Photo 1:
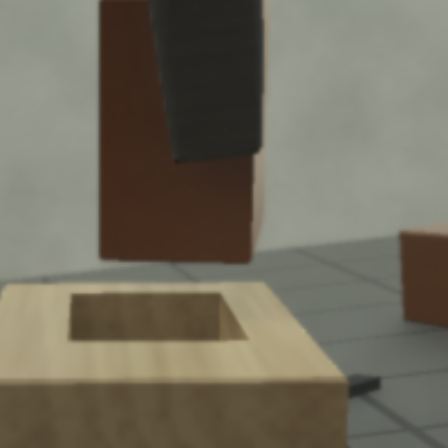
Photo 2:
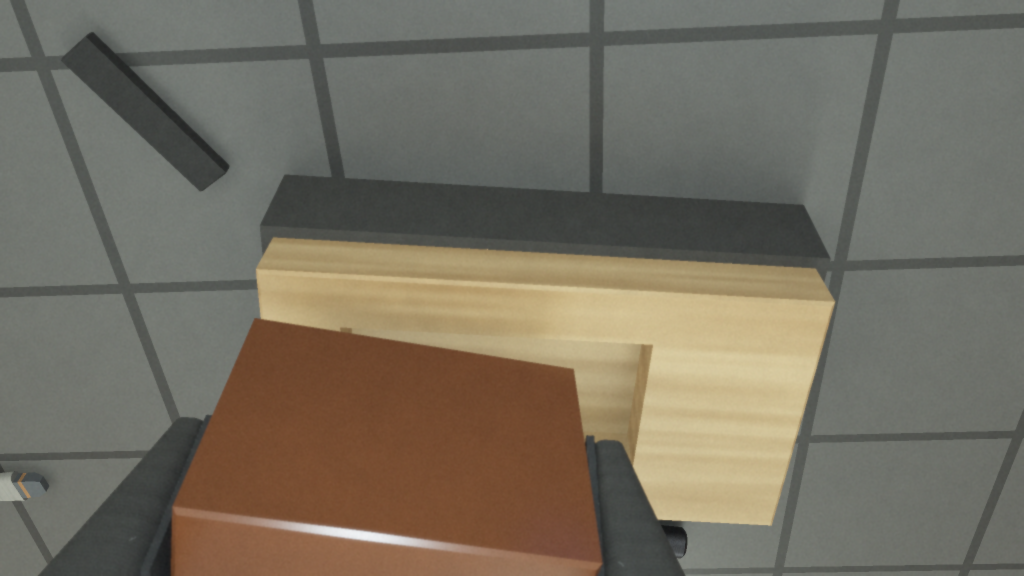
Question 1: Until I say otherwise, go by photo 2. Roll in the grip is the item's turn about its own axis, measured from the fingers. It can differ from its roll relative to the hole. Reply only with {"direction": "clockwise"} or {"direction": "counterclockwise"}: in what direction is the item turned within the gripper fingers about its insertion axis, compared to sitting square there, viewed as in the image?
{"direction": "clockwise"}
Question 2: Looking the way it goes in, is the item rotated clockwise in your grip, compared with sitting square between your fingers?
Yes
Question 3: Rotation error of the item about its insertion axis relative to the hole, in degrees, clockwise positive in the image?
+9
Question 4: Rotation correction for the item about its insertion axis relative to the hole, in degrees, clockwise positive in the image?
-9
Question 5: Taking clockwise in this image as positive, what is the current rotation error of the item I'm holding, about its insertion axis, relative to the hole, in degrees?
+9°
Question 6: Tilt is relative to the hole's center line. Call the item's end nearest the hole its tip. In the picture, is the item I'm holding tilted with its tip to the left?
Yes
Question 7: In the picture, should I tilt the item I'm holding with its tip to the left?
No
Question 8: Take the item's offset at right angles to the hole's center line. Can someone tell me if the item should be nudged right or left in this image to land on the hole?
It should be nudged right.
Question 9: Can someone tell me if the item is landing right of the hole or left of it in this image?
It's landing left of it.
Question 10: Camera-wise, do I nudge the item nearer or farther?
farther
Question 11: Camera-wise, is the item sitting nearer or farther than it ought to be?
nearer
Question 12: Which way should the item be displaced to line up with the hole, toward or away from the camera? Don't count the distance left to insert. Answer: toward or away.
away
